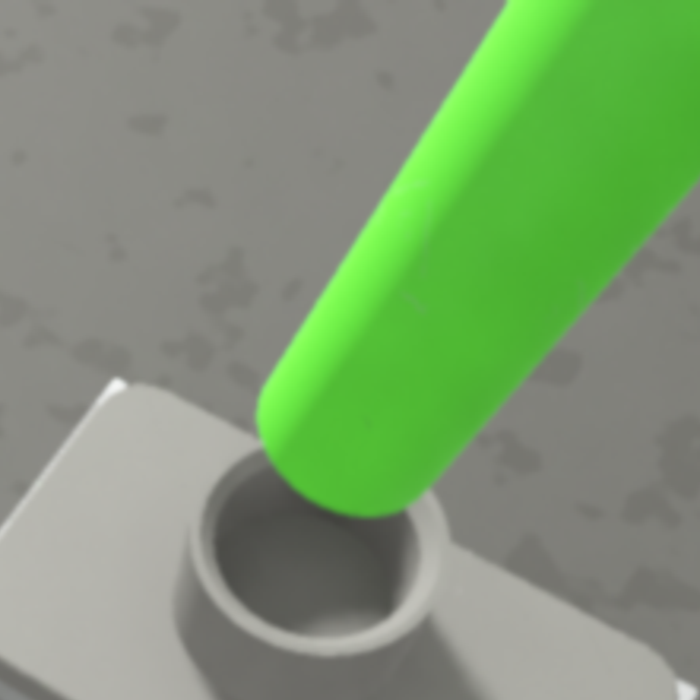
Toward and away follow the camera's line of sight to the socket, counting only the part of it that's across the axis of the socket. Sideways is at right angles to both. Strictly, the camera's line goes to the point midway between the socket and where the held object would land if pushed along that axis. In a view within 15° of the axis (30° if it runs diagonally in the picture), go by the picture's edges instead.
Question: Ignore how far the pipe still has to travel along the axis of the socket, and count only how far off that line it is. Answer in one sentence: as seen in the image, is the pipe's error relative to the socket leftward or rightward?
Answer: Its error is leftward.
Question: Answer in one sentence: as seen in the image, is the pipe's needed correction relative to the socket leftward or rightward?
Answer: Its needed correction is rightward.
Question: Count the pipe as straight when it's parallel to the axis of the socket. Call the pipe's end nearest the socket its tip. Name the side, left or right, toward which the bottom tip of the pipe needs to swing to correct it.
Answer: right
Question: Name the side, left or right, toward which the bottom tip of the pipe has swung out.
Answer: left
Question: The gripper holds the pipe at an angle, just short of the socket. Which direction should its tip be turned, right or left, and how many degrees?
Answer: Right, 10 degrees
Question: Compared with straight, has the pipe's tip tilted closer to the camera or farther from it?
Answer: Closer to the camera.
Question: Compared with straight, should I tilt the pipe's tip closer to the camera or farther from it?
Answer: Farther from the camera.
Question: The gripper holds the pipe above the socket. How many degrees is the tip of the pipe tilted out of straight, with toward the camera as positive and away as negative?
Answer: +5°
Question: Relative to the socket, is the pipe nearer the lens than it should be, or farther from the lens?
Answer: Nearer
